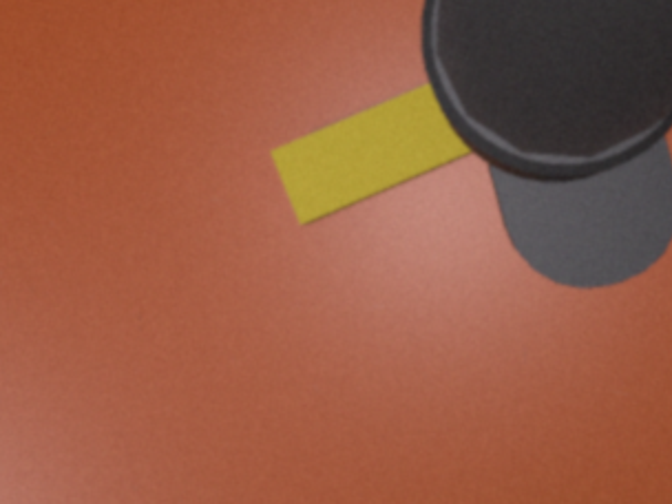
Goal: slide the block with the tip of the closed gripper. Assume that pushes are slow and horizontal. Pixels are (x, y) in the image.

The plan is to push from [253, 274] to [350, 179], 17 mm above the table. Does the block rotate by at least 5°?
No.
